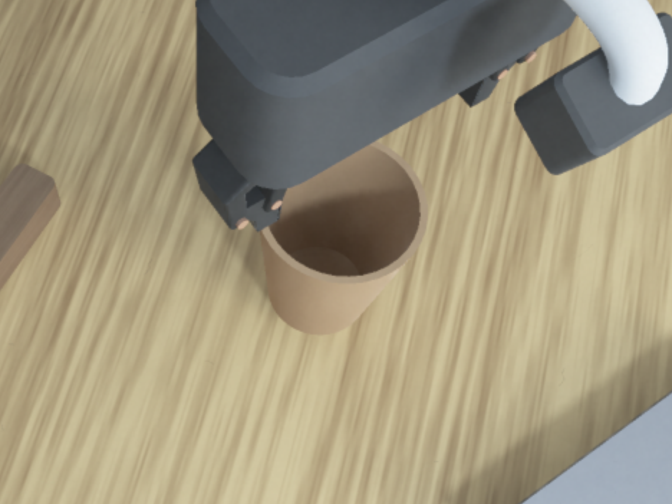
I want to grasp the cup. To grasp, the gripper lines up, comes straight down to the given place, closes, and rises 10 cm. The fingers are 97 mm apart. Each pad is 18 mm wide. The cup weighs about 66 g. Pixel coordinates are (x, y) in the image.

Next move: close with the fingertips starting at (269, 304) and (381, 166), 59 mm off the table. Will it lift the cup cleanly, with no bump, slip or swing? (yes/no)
yes
